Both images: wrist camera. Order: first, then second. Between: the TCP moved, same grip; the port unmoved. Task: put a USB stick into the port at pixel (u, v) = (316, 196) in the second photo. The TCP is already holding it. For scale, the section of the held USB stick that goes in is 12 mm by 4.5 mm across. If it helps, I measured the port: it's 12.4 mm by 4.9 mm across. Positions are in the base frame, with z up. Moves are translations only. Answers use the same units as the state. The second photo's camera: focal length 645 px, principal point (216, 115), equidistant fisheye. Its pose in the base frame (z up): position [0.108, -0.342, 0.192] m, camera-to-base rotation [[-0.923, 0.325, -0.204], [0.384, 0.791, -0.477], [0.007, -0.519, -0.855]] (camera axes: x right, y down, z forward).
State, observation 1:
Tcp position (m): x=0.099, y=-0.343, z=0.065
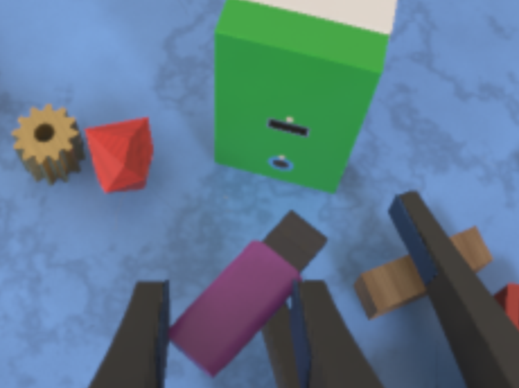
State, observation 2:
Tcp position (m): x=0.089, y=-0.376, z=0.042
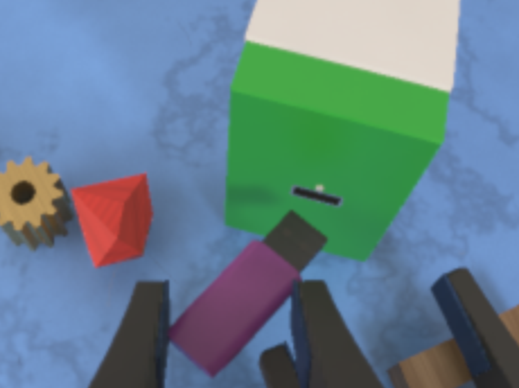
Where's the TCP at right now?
x=0.089, y=-0.376, z=0.042
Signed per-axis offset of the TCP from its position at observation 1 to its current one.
x=-0.010, y=-0.033, z=-0.023
